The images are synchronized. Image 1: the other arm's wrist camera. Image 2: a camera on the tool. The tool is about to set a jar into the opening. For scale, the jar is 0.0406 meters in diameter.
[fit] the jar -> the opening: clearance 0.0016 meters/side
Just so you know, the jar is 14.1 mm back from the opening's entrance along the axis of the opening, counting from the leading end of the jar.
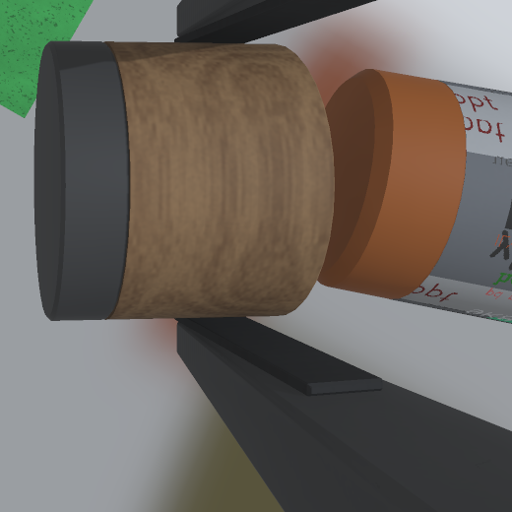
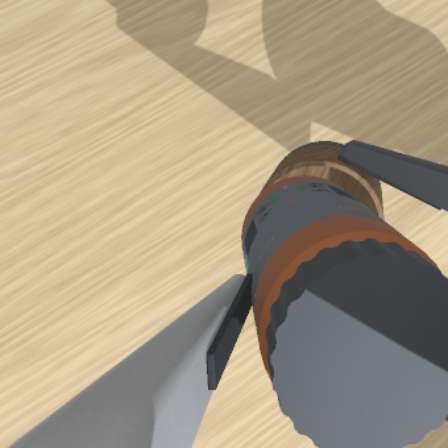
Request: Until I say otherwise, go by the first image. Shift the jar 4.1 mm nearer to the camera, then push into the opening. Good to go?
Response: Not yet. Swing the jar's back end 11 degrees toward the top of the picture and 10 degrees further from the camera, pivoting on its leading end. Then make that move, and guide it straight in.
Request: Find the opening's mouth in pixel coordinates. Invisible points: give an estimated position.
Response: [267, 179]
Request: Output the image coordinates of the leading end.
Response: [332, 175]
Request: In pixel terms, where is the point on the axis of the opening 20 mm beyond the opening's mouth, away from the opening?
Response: [374, 179]
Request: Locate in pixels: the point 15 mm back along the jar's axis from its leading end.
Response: [415, 190]
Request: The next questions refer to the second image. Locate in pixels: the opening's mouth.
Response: [318, 225]
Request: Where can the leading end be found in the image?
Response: [302, 234]
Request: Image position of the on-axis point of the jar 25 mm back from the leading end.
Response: [314, 253]
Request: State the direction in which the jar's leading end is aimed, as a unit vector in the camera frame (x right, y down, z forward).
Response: [-0.24, -0.12, 0.96]
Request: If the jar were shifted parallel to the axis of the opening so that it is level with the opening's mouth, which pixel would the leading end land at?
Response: [306, 221]
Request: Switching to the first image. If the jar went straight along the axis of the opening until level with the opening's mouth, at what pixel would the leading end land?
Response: [258, 175]
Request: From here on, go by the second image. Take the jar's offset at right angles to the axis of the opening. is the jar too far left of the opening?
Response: yes
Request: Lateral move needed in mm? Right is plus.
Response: 4.2 mm
